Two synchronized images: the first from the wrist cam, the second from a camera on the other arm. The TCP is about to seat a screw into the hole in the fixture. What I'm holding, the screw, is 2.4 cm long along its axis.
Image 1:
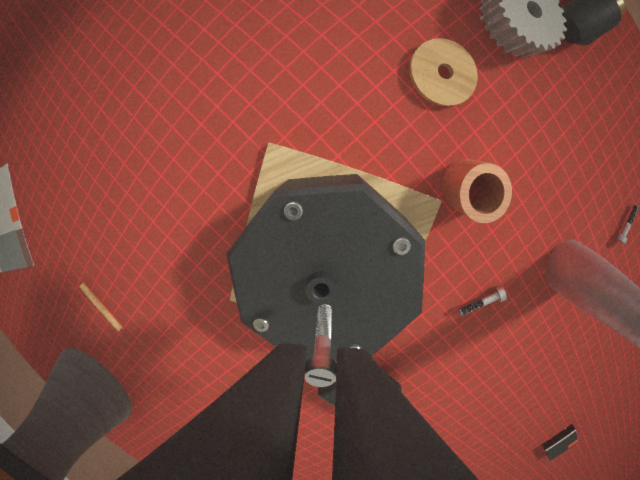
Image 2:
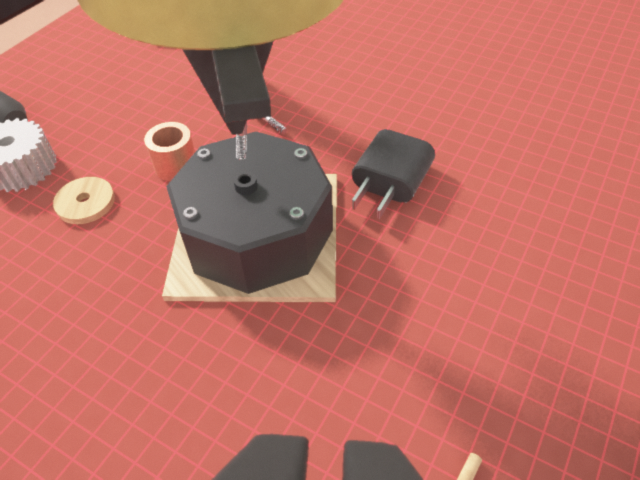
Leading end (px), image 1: (325, 309)
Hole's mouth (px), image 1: (321, 291)
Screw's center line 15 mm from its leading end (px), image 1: (322, 349)
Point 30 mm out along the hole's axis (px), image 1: (314, 352)
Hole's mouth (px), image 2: (244, 178)
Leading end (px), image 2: (240, 157)
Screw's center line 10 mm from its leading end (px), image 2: (241, 137)
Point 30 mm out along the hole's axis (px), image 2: (234, 120)
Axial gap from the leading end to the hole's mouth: 11 mm
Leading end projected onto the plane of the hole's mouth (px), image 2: (244, 176)
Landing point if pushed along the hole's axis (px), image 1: (326, 291)

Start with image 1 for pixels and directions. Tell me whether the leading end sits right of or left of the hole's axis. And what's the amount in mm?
2 mm right

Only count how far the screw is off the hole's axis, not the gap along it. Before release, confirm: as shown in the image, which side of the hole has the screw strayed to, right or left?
Right

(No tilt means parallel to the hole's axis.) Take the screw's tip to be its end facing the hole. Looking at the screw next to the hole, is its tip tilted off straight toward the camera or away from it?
Its tip is tilted off toward the camera.

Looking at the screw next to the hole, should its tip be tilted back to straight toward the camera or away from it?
Its tip should be tilted back away from the camera.

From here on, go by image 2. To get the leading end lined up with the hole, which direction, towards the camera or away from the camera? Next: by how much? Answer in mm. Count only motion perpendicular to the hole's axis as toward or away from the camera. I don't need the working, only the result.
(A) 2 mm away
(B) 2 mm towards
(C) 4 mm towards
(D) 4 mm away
B

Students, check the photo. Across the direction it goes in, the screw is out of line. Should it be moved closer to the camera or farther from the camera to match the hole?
Closer
